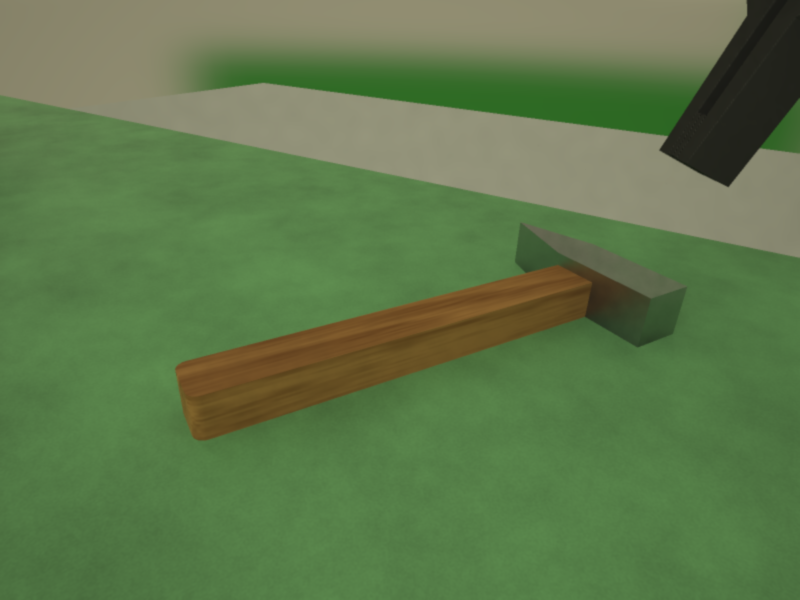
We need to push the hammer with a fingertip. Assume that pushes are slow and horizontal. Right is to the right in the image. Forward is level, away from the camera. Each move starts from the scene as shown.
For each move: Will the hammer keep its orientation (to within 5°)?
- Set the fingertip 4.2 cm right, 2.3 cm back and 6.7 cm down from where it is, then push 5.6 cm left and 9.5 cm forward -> No
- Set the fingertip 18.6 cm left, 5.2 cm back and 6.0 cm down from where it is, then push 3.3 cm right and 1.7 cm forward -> Yes
